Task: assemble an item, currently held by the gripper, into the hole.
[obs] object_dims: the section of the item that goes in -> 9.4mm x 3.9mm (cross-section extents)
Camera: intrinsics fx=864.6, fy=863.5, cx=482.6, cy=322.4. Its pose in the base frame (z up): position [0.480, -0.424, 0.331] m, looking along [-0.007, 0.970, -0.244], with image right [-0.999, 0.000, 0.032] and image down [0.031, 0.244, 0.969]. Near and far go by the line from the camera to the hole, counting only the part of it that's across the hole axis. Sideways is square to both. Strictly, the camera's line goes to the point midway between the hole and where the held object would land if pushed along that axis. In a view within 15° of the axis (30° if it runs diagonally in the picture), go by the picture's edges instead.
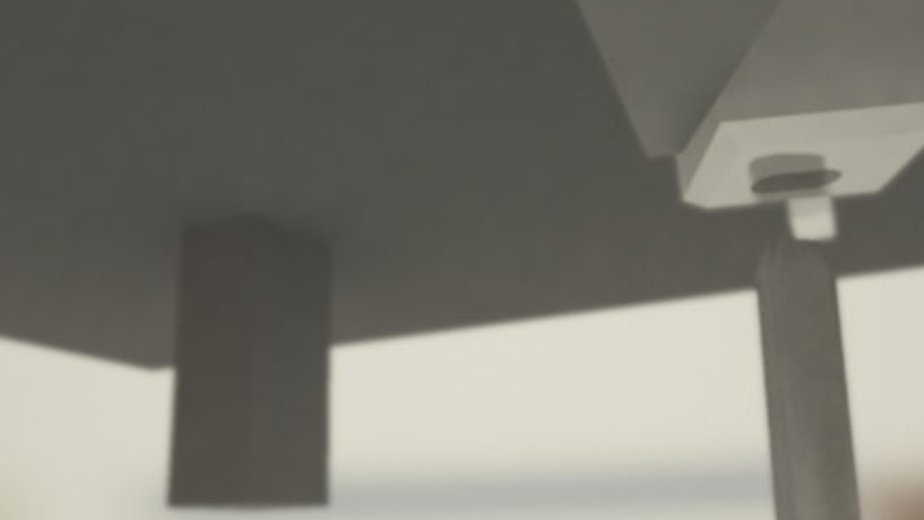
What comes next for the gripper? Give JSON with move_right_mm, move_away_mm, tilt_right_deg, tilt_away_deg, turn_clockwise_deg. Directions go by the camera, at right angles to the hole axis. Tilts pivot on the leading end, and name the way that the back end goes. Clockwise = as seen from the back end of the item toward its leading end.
{"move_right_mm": 1.7, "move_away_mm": 13.2, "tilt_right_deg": 5, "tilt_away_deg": 0, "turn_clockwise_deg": -10}

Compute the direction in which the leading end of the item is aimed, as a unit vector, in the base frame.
[-0.03, -0.01, -1.00]

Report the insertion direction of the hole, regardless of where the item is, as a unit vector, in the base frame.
[0.06, 0.01, -1.00]

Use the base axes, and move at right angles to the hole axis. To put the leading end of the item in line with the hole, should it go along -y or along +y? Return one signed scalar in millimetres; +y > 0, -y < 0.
11

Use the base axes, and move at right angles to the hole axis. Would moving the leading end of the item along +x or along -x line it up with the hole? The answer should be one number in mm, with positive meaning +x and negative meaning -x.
-7

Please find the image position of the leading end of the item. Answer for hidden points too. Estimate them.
(792, 241)

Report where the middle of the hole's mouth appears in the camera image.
(795, 181)

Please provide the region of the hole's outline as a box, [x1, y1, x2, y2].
[750, 169, 841, 193]

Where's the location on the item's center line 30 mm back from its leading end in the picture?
(817, 508)

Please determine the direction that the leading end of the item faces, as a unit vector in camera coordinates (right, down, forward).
[-0.01, -0.97, 0.23]

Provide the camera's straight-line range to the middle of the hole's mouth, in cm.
12.2 cm

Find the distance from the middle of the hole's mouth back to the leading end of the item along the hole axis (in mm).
12 mm

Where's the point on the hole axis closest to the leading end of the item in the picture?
(812, 268)

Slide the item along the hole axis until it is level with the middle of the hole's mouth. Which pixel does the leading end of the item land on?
(773, 146)
